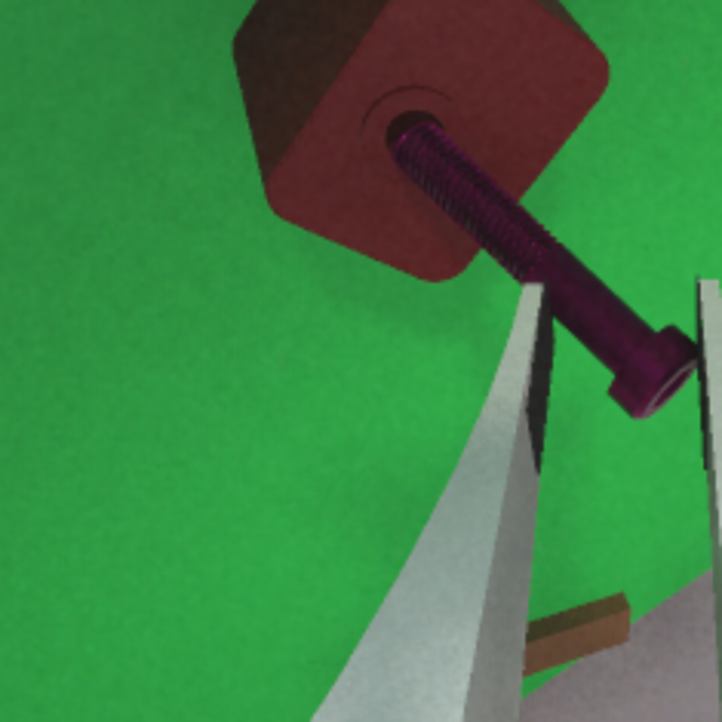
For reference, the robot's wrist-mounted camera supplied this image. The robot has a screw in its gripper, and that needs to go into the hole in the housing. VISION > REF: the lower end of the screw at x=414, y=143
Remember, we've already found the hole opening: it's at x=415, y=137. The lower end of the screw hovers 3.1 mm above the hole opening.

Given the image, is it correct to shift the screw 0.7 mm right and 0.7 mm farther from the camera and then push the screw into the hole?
No. Swing the screw's rear end 19.4° left and 27.1° closer to the camera, pivoting on its leading end. Then make that move, and guide it straight in.

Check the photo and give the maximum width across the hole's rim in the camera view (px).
60 px

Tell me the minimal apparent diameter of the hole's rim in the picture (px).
53 px

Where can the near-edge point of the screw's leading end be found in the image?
x=411, y=125

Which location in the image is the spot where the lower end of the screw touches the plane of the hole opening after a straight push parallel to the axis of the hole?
x=410, y=135
